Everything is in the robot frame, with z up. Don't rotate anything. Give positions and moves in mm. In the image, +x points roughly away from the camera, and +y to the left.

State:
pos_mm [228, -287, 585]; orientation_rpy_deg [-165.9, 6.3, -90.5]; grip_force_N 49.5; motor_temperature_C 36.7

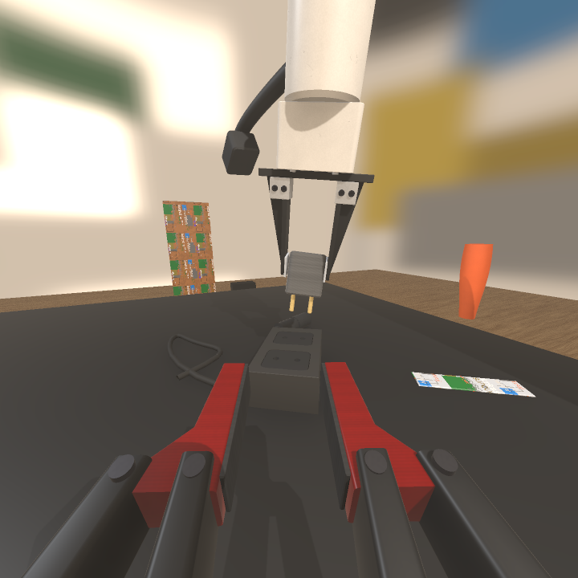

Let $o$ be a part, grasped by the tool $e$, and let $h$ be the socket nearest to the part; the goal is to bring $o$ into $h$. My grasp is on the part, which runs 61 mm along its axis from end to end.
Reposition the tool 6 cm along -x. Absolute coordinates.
[168, -287, 585]
